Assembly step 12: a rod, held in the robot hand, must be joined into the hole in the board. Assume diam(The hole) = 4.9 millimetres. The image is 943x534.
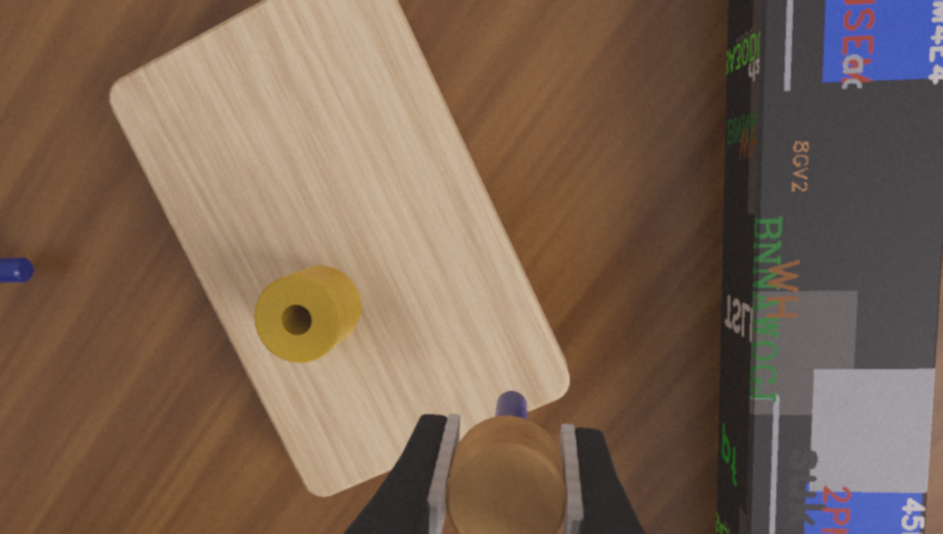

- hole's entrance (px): (296,320)
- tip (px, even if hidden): (511,404)
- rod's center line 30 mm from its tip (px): (505,499)
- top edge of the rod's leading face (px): (511,392)
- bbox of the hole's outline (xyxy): [281, 304, 311, 335]
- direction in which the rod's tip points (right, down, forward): [0.08, -0.13, 0.99]
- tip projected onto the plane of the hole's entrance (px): (512,401)
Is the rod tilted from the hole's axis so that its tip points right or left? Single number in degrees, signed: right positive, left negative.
0
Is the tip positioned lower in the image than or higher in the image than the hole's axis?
lower
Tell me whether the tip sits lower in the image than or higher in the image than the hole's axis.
lower
